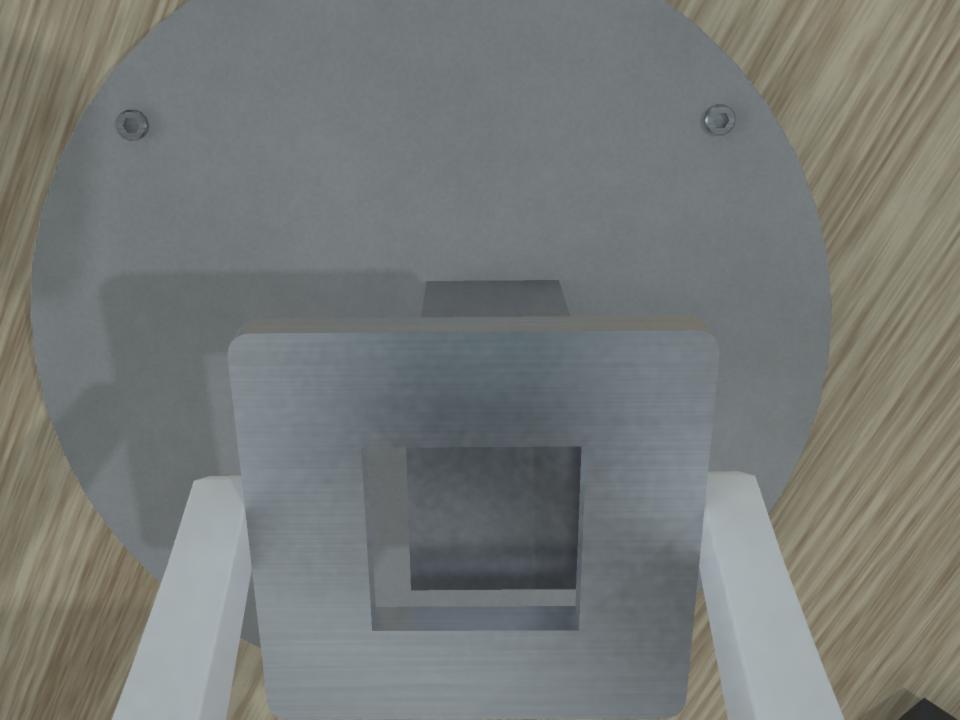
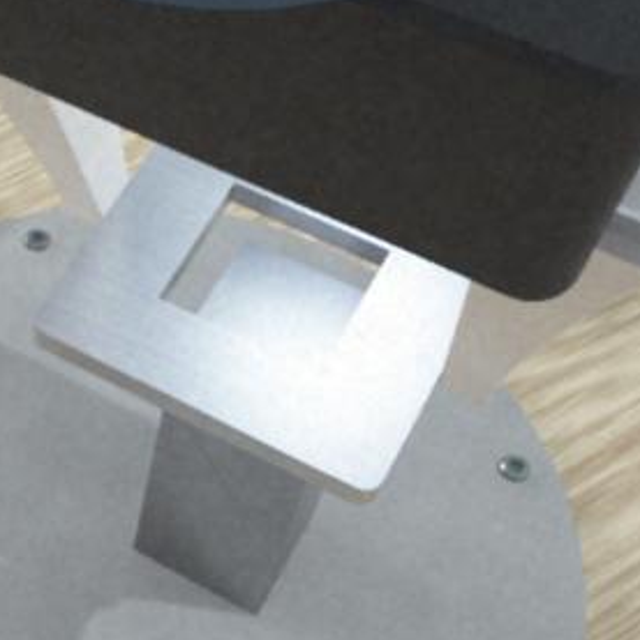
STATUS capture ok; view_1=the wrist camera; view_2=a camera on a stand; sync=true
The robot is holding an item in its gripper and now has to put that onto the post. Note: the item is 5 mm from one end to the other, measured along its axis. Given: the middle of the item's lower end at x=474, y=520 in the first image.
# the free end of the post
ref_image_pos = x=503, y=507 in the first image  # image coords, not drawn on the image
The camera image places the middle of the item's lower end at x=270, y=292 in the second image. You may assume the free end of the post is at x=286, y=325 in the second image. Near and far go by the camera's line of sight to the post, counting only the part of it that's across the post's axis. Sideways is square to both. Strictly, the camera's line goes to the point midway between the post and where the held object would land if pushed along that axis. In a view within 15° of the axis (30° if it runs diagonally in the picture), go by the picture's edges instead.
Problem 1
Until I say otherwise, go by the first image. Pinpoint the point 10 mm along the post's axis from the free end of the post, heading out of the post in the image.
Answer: x=506, y=550
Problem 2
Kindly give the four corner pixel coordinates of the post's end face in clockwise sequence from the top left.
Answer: x=405, y=420, x=603, y=418, x=596, y=589, x=410, y=590
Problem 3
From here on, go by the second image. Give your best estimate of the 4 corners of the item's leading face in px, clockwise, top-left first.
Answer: x=190, y=109, x=510, y=243, x=367, y=513, x=26, y=342
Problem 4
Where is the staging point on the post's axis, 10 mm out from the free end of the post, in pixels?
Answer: x=298, y=283
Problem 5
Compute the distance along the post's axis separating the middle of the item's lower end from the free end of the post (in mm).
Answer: 5
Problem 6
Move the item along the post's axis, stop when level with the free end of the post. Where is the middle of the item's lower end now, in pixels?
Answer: x=265, y=311
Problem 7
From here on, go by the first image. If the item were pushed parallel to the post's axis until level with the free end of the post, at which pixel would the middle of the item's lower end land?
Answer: x=474, y=502
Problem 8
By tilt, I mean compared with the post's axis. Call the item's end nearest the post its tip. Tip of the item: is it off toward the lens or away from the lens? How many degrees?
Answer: Toward the lens, 3°
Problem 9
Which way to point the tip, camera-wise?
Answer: Away from the camera.
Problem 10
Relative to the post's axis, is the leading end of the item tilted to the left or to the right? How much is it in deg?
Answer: 0°
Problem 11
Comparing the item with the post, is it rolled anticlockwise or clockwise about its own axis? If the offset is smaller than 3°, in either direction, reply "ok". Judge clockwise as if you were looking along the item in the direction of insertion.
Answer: ok
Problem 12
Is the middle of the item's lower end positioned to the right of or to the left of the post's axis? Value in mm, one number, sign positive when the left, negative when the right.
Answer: 4
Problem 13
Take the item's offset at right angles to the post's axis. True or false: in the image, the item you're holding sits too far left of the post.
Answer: True
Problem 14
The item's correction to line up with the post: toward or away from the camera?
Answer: Away
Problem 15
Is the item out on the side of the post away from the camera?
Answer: No
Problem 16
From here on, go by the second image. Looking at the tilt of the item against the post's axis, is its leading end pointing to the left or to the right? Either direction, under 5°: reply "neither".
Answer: neither
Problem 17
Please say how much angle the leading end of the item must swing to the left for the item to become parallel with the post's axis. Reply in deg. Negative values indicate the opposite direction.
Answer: 1
